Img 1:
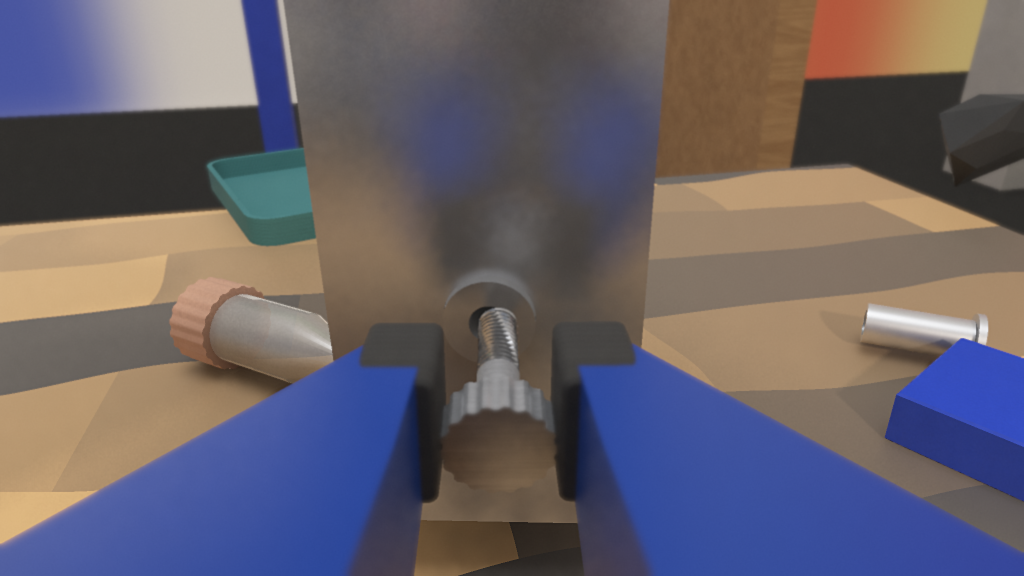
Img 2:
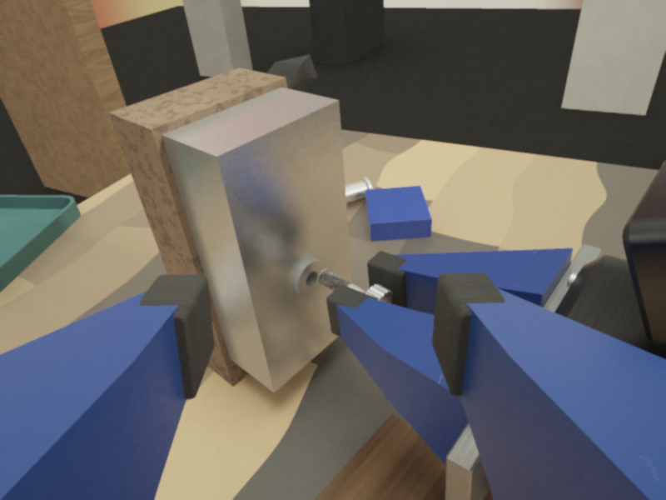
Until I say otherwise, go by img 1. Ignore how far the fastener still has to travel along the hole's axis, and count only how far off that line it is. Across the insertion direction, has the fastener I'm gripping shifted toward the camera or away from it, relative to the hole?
It has shifted toward the camera.
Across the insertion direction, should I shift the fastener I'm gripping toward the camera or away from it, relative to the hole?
I should shift it away from the camera.
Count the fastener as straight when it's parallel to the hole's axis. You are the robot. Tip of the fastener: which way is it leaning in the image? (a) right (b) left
b
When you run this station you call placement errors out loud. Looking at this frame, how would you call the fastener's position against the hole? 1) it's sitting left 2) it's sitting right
2
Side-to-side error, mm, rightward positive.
1.4 mm
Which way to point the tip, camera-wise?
Away from the camera.
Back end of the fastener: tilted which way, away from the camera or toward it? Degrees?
Away from the camera, 6°
